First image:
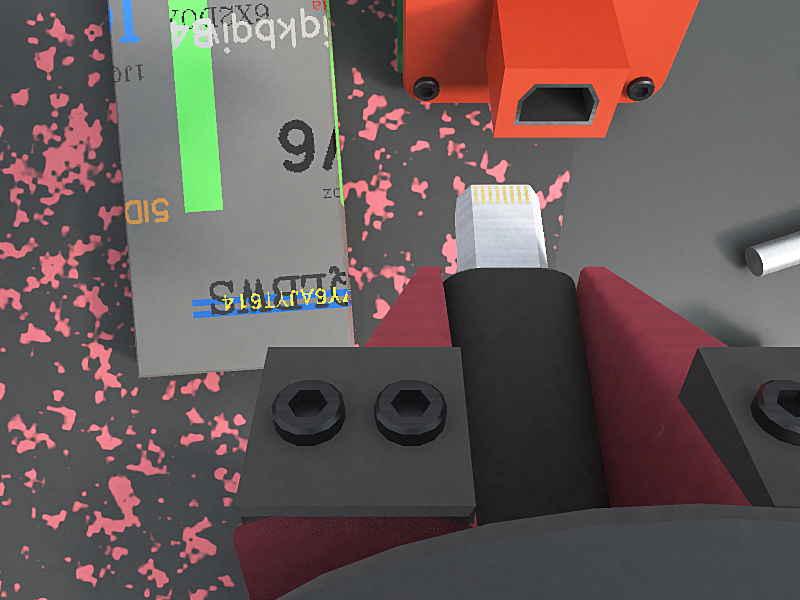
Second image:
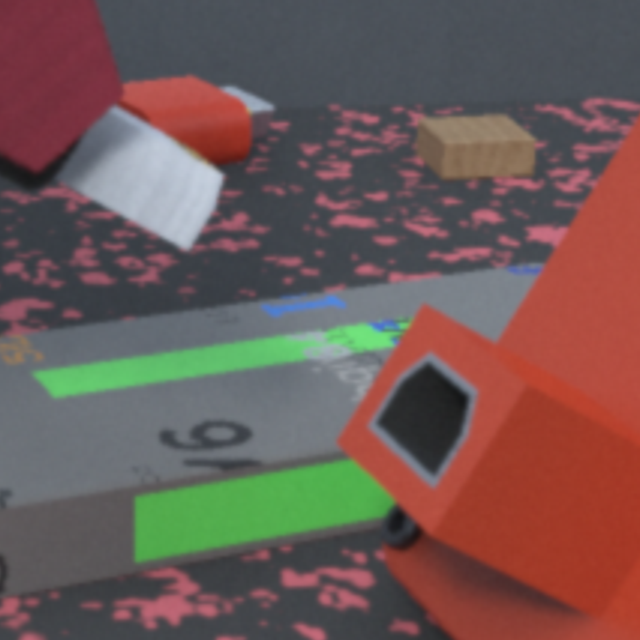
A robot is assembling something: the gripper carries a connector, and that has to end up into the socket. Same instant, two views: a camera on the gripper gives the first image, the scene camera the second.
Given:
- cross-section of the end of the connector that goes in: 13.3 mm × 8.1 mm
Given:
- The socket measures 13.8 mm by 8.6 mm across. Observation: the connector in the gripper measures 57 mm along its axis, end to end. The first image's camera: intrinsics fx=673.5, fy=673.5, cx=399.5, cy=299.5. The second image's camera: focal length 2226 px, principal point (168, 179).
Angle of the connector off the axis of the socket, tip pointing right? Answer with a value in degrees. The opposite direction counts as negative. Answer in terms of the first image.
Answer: 0

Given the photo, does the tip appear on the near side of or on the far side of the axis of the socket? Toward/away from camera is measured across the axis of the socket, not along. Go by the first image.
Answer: Near side

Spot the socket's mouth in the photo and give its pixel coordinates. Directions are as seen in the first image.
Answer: (557, 105)

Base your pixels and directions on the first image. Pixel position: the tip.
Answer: (497, 199)

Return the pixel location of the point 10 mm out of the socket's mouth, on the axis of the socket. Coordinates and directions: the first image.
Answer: (564, 143)

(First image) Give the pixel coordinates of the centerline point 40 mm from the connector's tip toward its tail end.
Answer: (519, 435)

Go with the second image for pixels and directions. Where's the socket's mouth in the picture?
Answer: (426, 414)

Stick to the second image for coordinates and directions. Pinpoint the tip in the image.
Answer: (188, 196)

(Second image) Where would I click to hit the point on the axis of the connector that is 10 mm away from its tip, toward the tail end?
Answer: (108, 153)

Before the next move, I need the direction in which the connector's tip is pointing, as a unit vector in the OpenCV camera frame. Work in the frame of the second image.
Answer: [0.79, 0.44, 0.44]

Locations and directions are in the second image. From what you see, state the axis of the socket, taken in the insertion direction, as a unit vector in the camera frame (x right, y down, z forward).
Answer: [0.79, 0.44, 0.44]

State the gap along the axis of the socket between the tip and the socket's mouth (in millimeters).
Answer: 28 mm

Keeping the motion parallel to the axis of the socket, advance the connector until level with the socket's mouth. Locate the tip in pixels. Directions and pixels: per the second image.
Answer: (397, 312)

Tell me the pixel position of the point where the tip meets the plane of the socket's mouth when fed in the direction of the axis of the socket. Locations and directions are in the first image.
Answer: (485, 79)

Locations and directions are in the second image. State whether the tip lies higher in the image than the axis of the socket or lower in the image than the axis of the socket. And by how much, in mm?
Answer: Higher, 8 mm
